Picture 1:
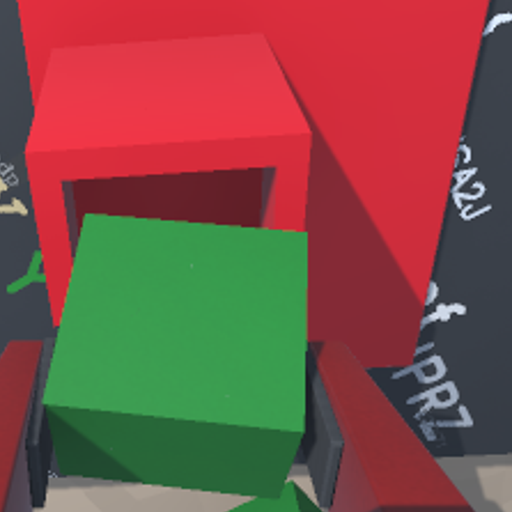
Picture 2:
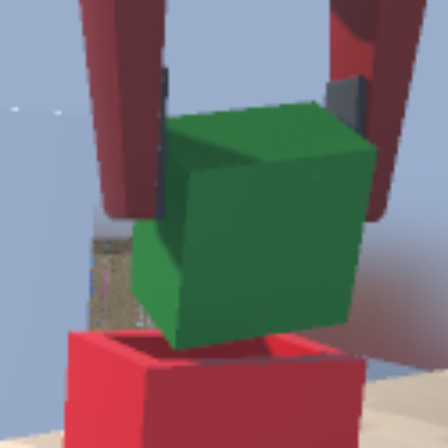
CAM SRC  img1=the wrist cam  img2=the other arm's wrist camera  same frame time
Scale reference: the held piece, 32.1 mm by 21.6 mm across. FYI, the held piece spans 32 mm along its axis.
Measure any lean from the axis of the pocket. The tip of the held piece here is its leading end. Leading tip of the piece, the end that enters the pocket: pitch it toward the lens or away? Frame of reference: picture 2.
Toward the lens
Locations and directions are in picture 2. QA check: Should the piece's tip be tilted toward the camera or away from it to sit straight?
The tip should be tilted 21° toward the camera.
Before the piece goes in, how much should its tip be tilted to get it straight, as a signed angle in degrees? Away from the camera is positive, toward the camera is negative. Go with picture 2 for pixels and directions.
-21°
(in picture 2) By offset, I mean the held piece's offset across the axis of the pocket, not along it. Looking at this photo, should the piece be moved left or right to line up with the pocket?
It should be moved left.
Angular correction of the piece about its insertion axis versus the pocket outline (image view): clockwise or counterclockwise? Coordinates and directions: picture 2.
counterclockwise
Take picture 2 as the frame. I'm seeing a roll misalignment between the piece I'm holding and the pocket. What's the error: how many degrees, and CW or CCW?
4° CW
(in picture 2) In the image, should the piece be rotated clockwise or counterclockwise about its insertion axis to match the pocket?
counterclockwise
